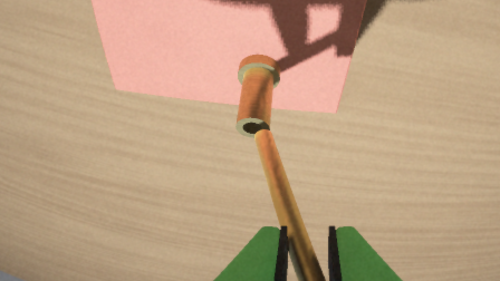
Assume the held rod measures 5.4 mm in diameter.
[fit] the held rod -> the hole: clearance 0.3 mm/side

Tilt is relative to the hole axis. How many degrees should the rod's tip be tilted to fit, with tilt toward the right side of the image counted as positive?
14°

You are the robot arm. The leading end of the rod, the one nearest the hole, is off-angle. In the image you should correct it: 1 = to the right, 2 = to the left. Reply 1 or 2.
1

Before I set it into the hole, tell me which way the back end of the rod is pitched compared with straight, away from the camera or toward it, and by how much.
Toward the camera by 16°

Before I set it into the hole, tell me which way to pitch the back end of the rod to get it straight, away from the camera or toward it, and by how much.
Away from the camera by 16°
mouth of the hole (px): (252, 128)
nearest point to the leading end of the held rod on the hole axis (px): (251, 136)
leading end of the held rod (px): (263, 136)
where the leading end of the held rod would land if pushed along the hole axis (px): (263, 128)

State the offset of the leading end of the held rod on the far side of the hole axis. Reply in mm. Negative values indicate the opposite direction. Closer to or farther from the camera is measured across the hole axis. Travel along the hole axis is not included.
-0.8
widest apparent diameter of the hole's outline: 20 px
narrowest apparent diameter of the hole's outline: 12 px
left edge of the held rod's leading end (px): (254, 136)
